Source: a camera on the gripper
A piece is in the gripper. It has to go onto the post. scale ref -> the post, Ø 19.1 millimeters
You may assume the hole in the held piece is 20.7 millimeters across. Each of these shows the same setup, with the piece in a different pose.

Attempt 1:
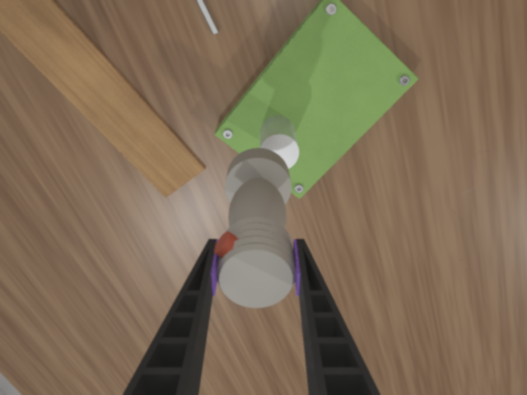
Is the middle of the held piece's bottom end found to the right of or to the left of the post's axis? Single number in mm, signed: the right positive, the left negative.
-10.0
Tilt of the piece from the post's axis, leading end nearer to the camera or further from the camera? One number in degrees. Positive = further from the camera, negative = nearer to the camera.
0
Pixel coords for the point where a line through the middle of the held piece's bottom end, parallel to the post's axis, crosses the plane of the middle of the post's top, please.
(258, 156)
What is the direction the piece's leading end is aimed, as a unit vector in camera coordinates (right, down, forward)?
[0.00, -0.47, 0.88]

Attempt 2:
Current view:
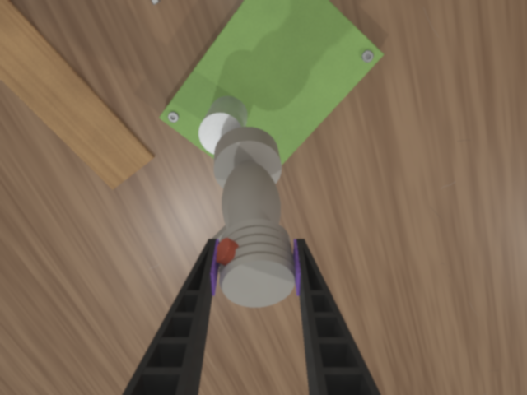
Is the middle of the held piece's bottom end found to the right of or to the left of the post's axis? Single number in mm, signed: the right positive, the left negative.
12.6
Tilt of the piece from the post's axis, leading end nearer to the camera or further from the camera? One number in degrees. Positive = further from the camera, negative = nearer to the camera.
-10
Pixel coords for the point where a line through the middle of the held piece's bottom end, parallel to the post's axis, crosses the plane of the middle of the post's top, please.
(247, 150)
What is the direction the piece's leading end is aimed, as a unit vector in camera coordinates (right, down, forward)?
[-0.08, -0.63, 0.77]
